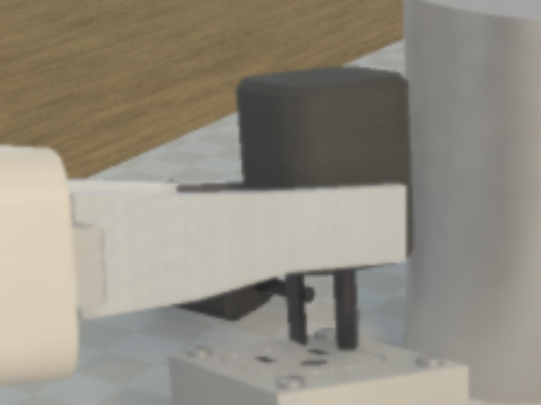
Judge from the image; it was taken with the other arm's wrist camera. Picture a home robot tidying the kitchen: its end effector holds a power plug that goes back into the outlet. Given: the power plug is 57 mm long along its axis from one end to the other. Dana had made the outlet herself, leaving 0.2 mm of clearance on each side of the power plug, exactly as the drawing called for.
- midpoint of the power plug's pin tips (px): (335, 343)
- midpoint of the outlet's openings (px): (301, 359)
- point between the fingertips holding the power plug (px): (350, 217)
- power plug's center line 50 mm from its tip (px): (322, 108)
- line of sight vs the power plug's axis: 74 degrees
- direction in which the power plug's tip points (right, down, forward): [0.07, 0.93, 0.37]
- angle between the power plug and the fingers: 85 degrees
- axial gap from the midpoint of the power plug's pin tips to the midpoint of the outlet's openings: 1.9 mm
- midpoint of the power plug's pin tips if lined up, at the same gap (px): (301, 350)
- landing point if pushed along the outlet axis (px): (335, 351)
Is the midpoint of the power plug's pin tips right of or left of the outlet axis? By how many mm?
right, 7.3 mm
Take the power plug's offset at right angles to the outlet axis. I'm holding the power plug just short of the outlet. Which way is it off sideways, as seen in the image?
Right.
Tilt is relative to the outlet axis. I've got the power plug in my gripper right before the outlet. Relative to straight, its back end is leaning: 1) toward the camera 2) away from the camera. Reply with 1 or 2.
1
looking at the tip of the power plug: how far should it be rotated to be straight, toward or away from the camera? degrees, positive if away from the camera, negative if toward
-6°
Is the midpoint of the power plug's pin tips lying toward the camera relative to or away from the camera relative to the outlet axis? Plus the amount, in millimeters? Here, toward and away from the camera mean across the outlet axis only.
Can't tell exactly from this view: probably between 4.0 mm away and 17.0 mm away. A closer look or another angle would help.
